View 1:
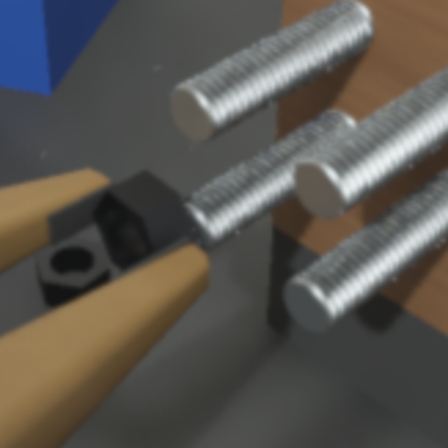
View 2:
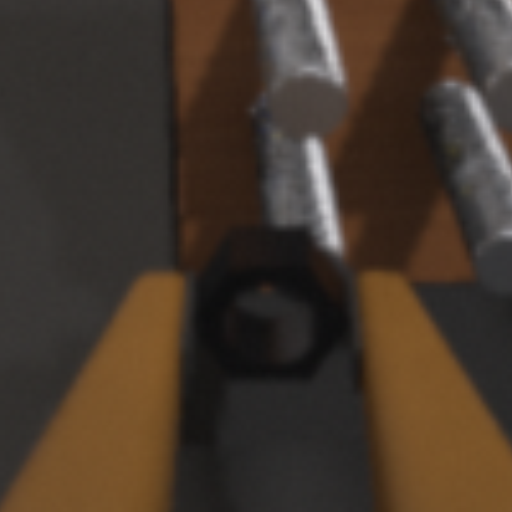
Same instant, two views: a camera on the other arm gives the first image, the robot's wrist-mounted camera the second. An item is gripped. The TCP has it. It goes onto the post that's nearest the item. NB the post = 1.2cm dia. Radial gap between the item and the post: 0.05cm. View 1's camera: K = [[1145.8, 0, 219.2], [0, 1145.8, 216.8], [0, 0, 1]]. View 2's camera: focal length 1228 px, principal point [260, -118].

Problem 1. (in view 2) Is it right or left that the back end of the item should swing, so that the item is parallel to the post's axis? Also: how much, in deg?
3.4 degrees right
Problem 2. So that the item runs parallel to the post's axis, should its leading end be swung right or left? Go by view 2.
Left
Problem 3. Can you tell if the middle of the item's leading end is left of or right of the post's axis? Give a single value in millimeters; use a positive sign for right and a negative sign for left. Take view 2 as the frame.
-5.5
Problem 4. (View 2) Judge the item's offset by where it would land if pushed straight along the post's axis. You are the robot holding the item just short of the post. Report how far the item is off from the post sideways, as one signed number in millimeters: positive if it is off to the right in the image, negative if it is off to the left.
-5.5 mm
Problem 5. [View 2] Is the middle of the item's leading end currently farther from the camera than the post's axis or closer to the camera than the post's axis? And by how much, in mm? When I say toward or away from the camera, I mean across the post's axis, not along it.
0.9 mm closer
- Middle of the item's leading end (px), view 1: [165, 218]
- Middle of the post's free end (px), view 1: [189, 229]
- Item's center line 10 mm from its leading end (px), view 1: [126, 240]
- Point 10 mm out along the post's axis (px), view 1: [153, 253]
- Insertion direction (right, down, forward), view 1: [0.70, -0.45, 0.55]
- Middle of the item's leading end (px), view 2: [270, 279]
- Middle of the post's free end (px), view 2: [307, 273]
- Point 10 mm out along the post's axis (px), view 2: [313, 317]
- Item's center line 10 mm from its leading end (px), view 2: [270, 324]
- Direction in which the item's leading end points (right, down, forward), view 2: [0.00, -0.32, 0.95]
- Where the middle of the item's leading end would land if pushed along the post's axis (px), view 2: [269, 273]
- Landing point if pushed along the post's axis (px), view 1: [170, 215]
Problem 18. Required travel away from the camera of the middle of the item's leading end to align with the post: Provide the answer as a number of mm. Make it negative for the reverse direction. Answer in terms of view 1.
-3.4
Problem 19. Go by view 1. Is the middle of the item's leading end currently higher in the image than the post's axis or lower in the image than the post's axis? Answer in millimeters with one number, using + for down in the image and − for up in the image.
-4.4
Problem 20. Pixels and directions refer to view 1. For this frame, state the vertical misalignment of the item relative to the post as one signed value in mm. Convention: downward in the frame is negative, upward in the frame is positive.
+4.4 mm
